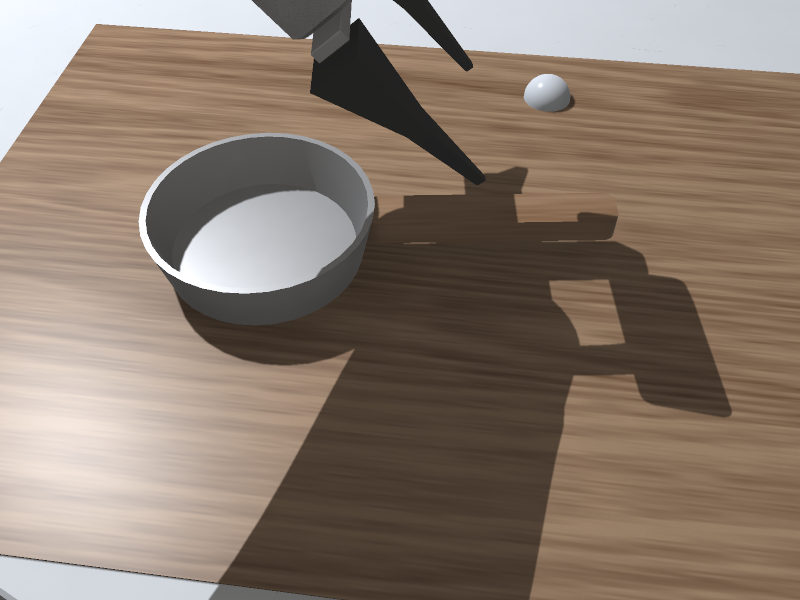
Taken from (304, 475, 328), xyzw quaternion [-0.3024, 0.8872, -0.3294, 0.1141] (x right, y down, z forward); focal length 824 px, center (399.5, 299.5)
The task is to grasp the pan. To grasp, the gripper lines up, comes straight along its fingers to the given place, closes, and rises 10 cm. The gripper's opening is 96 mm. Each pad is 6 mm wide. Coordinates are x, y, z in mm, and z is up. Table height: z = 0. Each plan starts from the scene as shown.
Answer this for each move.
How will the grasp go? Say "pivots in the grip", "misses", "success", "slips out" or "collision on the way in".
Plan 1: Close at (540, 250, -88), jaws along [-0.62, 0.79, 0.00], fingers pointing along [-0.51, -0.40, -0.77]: collision on the way in
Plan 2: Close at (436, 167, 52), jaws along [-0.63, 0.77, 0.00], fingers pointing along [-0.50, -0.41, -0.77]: misses
